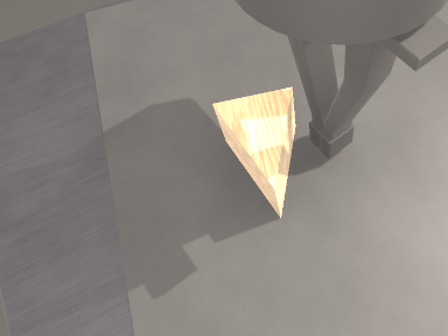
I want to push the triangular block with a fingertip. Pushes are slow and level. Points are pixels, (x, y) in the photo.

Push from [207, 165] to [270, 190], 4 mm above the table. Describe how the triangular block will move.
It slides, and turns counterclockwise by about 20° (seen from above).
